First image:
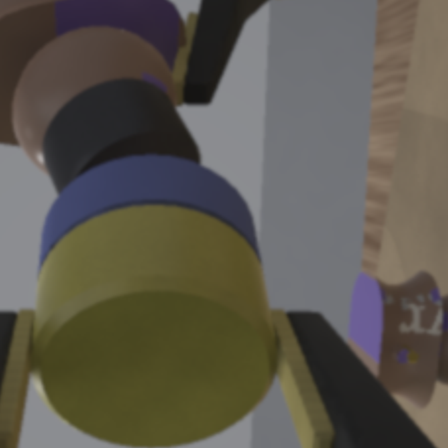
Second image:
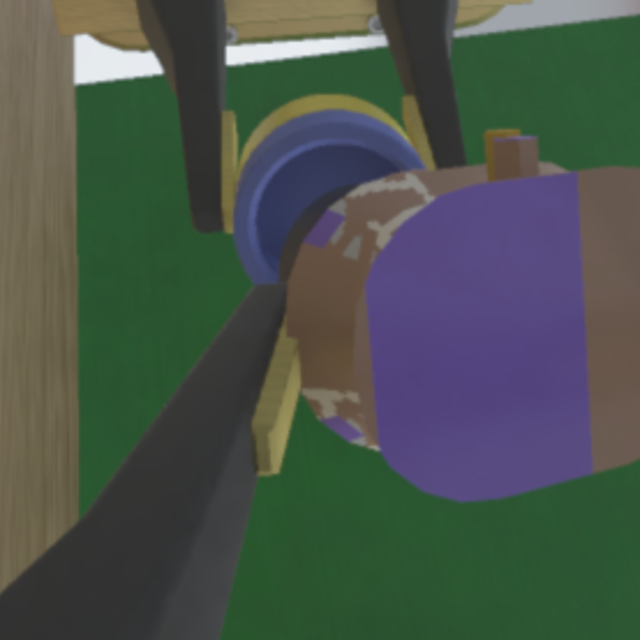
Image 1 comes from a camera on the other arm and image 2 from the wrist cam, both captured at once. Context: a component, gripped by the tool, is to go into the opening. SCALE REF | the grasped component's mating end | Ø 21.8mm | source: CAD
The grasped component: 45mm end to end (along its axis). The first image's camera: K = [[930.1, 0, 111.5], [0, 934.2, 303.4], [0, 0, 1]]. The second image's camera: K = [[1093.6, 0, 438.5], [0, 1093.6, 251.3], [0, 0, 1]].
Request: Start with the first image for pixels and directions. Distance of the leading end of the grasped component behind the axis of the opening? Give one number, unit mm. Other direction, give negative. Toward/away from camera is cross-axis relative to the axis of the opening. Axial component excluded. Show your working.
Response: The first image: tip at (135, 187), opening at (148, 243)
The second image: tip at (358, 270), opening at (339, 226)
Let g be the gap along the axis, d the offset away from the first image's camera, and s the offset to the right in the first image
s ≈ -1.5 mm
In the first image it looks 8.3 mm out along the axis: 0.63 g - 0.78 d - 0.01 s = 8.3
In the second image it looks 5.9 mm out along the axis: 0.29 g + 0.94 d - 0.18 s = 5.9
Solving: g = 14.9 mm, d = 1.4 mm
So: 1.4
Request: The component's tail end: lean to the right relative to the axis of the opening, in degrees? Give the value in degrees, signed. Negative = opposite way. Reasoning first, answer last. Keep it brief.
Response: Tip at (135, 187)
30 mm back along its center line: (72, 65)
If it were straight, that would be at (132, 84)
The difference has a component of 57.6 px to the left
At about 5.95 px/mm, that's 57.6 / 5.95 = 9.7 mm
Its tail end leans asin(9.7 / 30) = 19° that way, so its tip points to the right
So: -19
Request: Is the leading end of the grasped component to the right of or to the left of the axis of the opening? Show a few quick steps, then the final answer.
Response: Tip at (135, 187), opening at (148, 243)
Gap along the axis ≈ 14.9 mm
Pushed straight in, it lands at (137, 252)
Its miss has a component of 11.0 px to the left
Scale that way ≈ 7.45 px/mm
Offset = 11.0 / 7.45 = 1.5 mm
So: Left
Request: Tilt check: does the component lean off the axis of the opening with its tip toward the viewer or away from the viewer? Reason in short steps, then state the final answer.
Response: Tip at (135, 187)
30 mm back along its center line: (72, 65)
If it were straight, that would be at (132, 84)
The difference has a component of 27.6 px toward the viewer
At about 5.4 px/mm, that's 27.6 / 5.4 = 5.1 mm
Its tail end leans asin(5.1 / 30) = 10° that way, so its tip points away from the viewer
So: Away
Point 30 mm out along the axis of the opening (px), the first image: (142, 123)
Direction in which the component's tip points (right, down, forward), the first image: [0.33, 0.74, -0.58]
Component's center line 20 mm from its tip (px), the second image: (431, 292)
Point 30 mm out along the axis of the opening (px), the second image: (356, 302)
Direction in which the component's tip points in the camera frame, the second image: [-0.46, -0.11, 0.88]
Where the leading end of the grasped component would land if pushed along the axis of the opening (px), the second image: (350, 235)
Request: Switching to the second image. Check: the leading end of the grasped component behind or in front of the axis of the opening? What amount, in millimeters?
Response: 1.7 mm behind
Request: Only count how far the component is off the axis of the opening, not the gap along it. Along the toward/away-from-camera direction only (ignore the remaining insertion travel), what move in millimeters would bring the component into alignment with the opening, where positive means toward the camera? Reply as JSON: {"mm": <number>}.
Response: {"mm": 1.7}
